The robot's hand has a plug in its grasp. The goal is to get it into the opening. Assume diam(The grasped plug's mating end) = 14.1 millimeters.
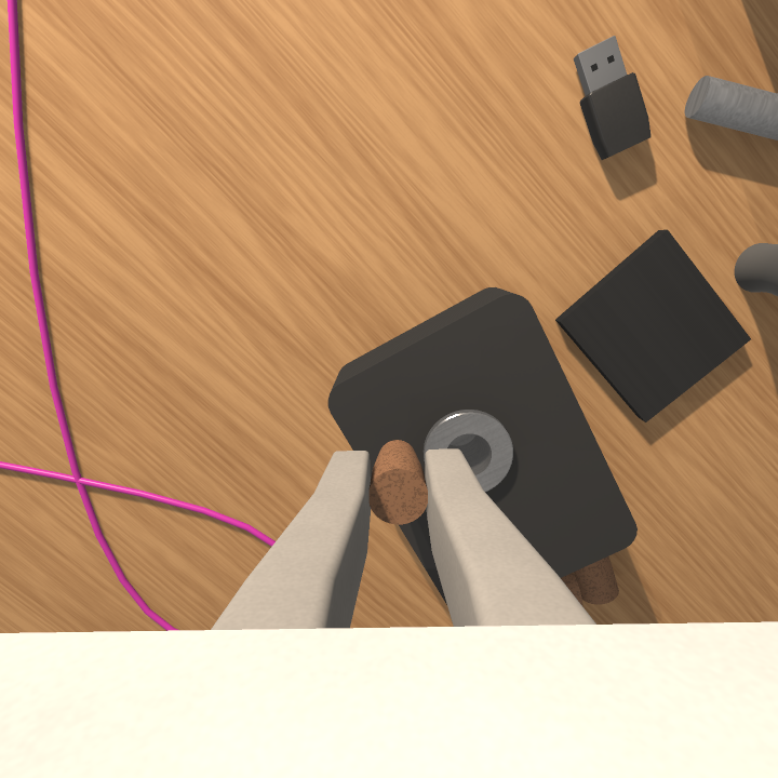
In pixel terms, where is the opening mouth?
(468, 455)
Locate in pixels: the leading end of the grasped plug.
(397, 457)
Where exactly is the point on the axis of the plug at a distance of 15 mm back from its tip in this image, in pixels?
(397, 477)
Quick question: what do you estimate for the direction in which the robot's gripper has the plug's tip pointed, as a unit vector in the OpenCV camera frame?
[0.01, -0.24, 0.97]
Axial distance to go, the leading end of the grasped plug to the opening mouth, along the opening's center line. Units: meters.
0.007 m
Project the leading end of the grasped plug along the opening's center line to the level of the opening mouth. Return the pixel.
(397, 448)
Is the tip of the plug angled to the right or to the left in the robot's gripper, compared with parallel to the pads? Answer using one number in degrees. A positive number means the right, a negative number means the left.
0
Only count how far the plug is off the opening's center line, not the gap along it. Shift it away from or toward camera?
Away
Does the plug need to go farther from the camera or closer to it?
Farther from the camera, by 7 mm.
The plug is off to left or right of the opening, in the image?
Left
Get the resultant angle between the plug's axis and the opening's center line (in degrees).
1
